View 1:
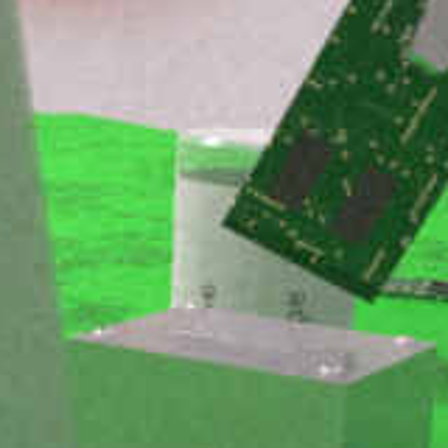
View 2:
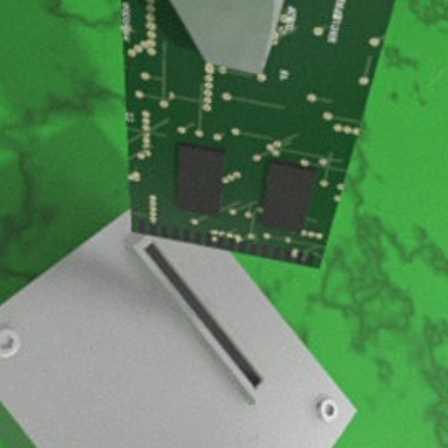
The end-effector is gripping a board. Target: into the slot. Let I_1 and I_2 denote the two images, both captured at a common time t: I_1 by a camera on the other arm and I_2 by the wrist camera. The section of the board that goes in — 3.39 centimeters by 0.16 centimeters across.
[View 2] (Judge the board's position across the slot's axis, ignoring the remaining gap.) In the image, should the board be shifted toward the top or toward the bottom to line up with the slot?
Toward the bottom

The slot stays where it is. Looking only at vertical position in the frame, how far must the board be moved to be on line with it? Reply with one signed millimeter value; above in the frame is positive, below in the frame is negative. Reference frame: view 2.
-8.9 mm

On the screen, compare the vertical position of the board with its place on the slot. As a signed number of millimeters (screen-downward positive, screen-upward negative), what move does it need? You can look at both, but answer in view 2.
+8.9 mm

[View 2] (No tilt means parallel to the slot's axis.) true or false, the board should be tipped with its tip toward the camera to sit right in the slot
true

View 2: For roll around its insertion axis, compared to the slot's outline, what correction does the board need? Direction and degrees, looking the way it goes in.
Clockwise 29°

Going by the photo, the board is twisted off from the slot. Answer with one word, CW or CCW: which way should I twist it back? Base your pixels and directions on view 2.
CW

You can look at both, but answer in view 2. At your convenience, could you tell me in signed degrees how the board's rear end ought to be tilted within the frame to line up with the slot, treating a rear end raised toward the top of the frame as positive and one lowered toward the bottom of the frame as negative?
-28°

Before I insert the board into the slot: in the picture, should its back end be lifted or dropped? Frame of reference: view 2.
Dropped
